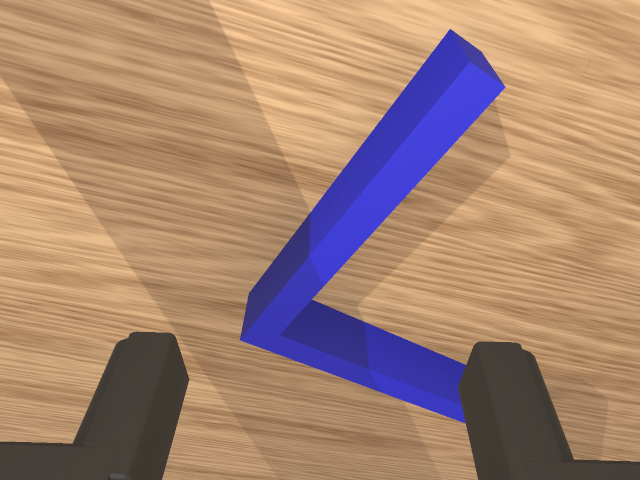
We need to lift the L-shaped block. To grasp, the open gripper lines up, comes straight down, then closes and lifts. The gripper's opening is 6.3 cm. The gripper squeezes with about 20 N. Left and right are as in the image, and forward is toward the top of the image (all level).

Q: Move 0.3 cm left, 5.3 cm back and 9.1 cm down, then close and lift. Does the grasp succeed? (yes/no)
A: yes

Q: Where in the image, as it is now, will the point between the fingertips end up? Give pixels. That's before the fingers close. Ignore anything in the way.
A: (321, 254)
